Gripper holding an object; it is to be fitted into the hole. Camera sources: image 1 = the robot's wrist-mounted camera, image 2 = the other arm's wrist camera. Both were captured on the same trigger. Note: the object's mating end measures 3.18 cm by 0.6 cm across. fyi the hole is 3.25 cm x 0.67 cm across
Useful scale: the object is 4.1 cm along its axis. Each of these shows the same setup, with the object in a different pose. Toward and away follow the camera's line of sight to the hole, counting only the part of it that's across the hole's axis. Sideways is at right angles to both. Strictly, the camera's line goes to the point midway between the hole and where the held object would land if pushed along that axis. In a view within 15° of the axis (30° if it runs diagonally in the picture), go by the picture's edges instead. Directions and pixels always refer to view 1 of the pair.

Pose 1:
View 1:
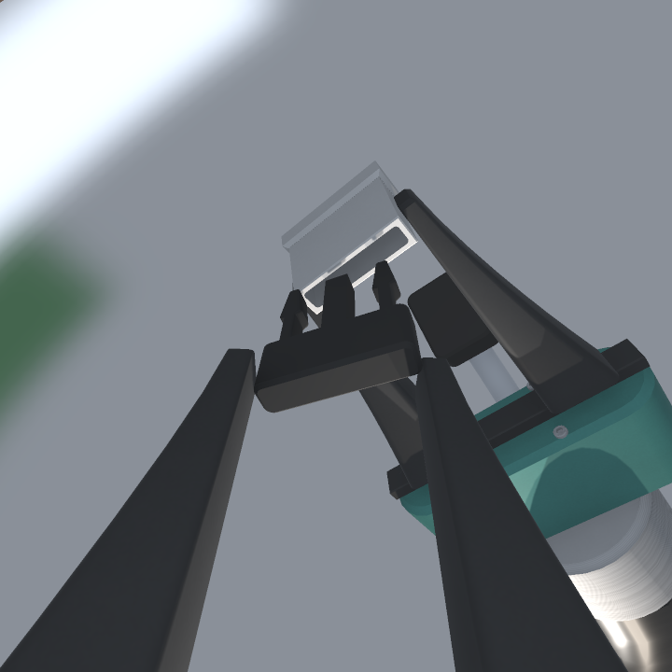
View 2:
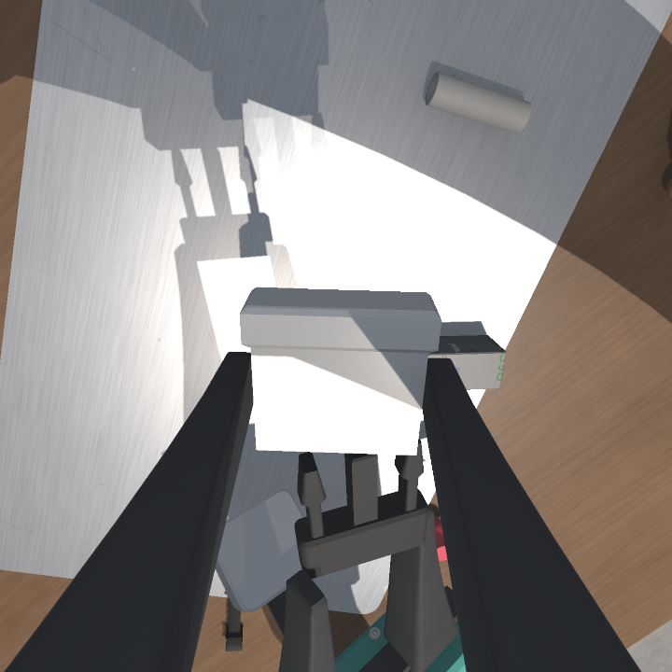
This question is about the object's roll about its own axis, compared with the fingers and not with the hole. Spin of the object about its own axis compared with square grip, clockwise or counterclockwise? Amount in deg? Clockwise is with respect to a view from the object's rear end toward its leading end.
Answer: 23° counterclockwise
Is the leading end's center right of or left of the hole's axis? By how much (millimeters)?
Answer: 5.1 mm left
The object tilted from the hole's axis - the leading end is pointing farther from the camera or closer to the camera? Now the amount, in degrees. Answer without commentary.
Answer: 7° farther
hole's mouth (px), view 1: [355, 268]
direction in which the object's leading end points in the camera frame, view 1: [0.03, -0.57, 0.82]

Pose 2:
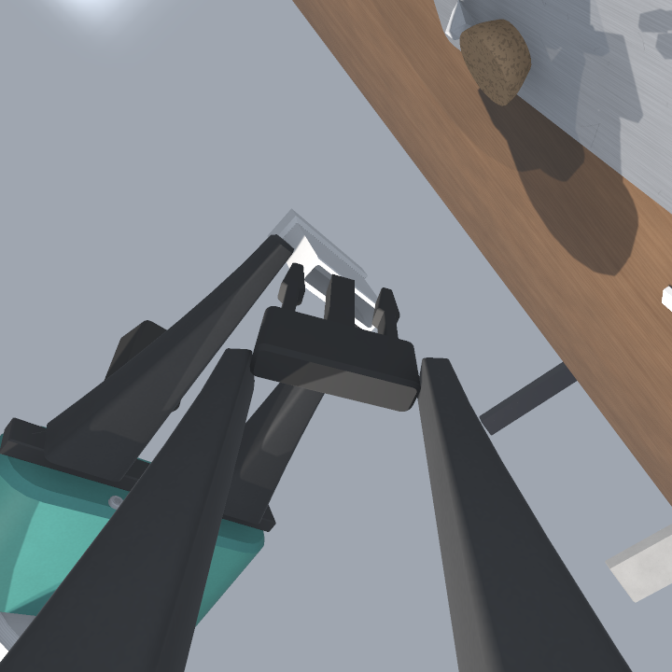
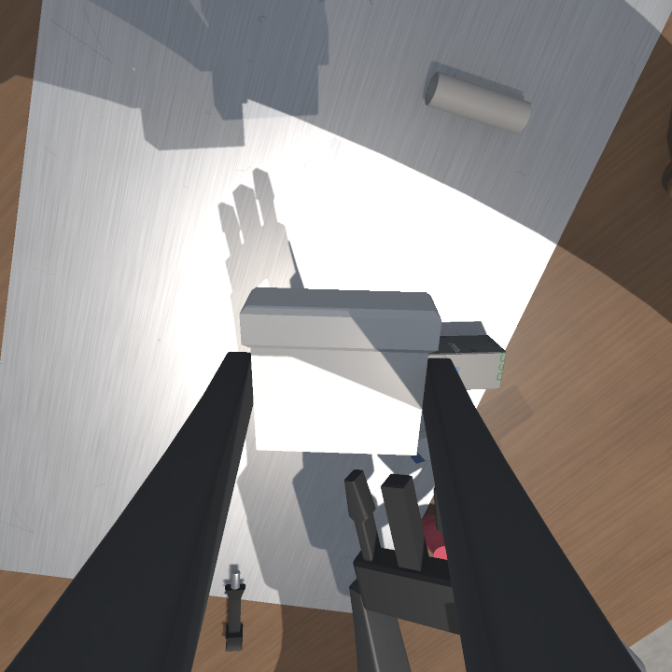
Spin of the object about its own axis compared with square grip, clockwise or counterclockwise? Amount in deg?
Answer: 15° clockwise
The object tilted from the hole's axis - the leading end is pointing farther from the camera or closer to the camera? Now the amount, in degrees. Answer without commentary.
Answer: 10° farther
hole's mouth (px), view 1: [345, 298]
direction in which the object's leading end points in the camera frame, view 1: [0.03, -0.57, 0.82]
